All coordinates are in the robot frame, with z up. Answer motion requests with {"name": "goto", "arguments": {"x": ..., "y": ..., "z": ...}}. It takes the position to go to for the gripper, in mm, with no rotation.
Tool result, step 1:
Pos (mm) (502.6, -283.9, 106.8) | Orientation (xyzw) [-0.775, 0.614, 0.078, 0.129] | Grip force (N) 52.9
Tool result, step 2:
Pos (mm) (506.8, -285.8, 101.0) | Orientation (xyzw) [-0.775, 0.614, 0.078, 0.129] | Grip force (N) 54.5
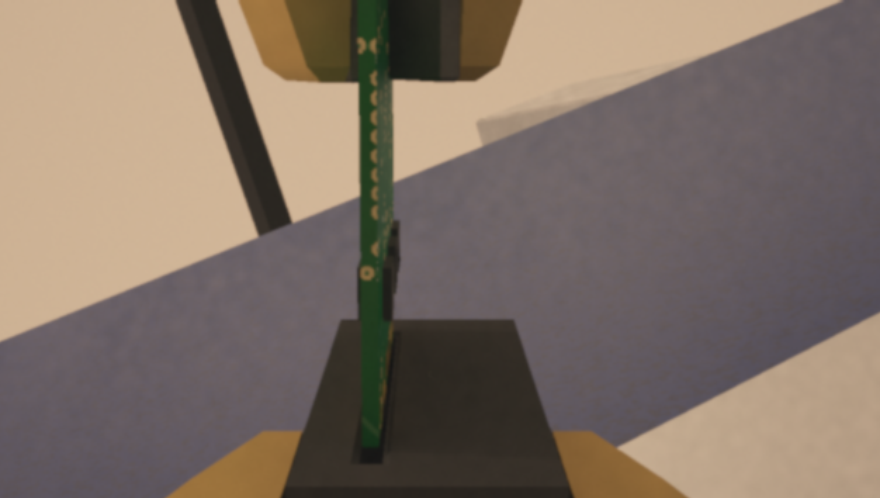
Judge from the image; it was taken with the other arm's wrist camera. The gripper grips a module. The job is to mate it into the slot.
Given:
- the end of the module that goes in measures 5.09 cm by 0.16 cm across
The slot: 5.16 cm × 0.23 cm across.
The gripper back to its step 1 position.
{"name": "goto", "arguments": {"x": 502.6, "y": -283.9, "z": 106.8}}
